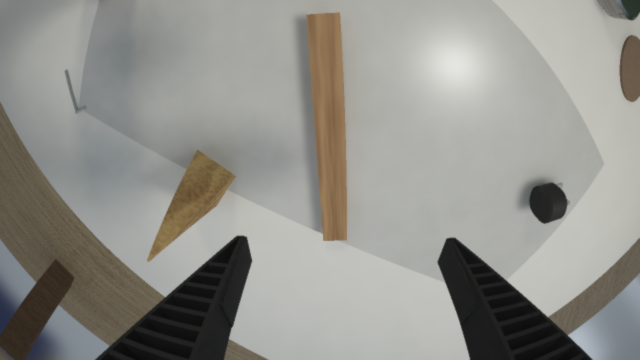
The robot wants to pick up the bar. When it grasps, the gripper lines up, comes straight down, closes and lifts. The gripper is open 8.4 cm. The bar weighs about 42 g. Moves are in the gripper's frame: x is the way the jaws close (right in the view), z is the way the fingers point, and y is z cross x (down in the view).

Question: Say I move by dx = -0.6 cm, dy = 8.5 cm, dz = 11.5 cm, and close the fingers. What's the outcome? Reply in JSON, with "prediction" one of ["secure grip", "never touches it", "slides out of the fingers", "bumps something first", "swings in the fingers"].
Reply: {"prediction": "secure grip"}

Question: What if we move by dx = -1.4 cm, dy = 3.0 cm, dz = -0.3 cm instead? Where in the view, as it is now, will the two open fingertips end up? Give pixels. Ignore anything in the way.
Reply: (232, 293) and (399, 298)

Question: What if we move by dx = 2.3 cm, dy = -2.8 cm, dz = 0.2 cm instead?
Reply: (300, 191) and (500, 194)

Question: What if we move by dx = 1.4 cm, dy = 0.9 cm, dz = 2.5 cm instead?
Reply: (291, 229) and (445, 229)

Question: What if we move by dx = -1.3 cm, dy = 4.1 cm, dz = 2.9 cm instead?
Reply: (250, 263) and (387, 266)
